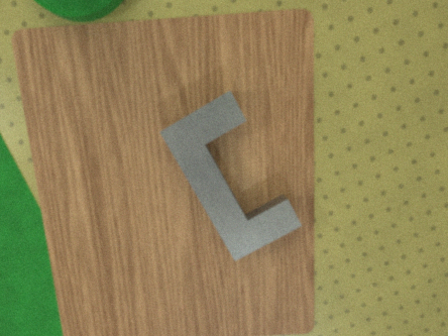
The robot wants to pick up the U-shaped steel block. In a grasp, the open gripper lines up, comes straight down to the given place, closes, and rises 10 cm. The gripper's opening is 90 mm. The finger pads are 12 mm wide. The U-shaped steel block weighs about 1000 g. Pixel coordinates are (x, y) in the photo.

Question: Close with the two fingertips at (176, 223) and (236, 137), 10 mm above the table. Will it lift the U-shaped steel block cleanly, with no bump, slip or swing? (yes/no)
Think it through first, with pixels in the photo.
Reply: Way in: a finger hits the U-shaped steel block at (232, 128).
Answer: no
